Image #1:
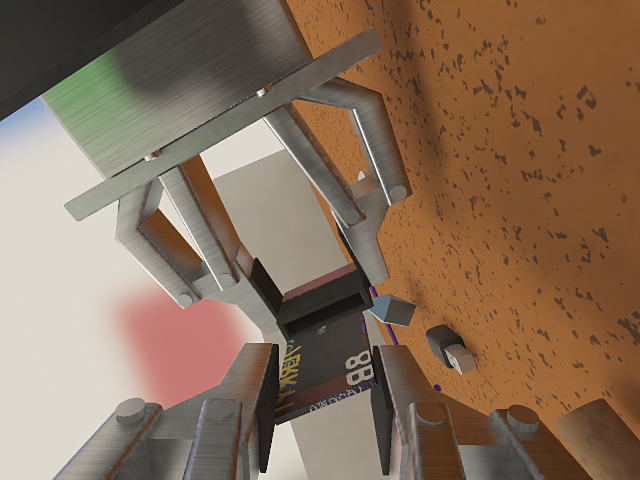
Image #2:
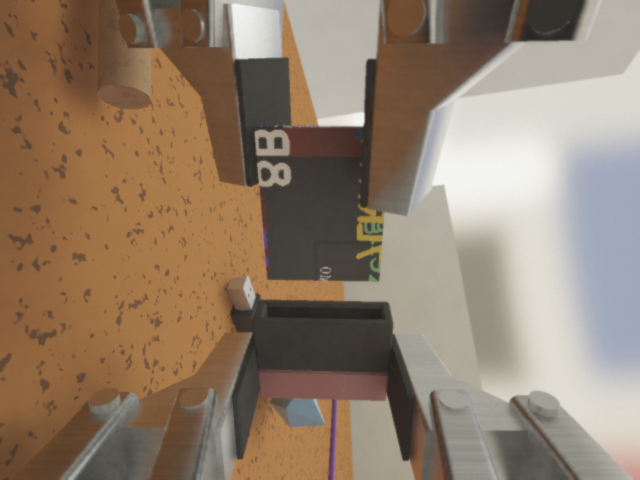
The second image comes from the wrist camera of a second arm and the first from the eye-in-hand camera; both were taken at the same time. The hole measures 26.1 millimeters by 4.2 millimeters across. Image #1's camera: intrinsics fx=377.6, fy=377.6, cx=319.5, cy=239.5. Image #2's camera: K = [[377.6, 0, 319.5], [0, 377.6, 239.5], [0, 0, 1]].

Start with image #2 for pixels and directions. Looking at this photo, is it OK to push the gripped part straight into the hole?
Yes. It's lined up and straight, so slide it straight in.

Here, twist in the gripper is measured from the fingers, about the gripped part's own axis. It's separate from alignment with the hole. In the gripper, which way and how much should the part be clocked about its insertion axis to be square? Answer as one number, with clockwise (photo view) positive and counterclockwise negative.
26°

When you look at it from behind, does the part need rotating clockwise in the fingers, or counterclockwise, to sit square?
clockwise

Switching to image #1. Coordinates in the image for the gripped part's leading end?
(325, 329)

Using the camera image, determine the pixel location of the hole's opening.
(324, 314)

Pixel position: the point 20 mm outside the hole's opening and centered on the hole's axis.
(323, 349)

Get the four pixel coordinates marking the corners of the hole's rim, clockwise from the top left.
(284, 325), (359, 292), (365, 303), (290, 336)

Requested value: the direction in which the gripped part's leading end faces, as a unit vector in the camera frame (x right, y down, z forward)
[0.02, -0.26, 0.97]

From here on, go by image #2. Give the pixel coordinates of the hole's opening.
(323, 310)

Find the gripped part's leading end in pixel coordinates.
(322, 278)

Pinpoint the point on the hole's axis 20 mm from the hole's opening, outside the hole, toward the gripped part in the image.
(322, 229)

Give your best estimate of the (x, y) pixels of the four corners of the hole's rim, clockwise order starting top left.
(266, 304), (380, 306), (382, 317), (263, 315)

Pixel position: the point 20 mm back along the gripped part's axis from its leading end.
(322, 190)

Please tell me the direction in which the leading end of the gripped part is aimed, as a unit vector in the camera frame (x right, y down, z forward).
[0.01, 0.89, 0.45]

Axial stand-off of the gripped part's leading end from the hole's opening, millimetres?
8 mm

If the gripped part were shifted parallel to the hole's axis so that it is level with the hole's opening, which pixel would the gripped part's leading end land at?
(323, 308)

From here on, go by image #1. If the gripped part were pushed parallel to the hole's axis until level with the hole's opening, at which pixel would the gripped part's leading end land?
(325, 316)

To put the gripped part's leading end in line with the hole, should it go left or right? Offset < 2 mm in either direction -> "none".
none
